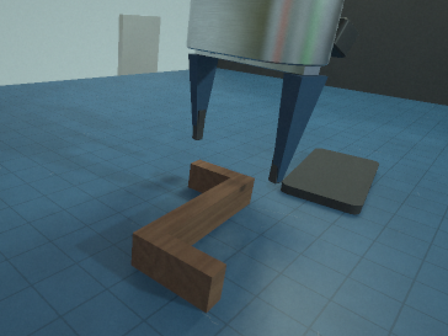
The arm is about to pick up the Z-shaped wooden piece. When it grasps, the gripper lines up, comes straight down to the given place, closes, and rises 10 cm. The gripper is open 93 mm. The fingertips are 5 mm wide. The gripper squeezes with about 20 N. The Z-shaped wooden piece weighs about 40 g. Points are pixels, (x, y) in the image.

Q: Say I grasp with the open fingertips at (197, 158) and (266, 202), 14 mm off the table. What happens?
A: A finger catches its edge, and pushes it aside.
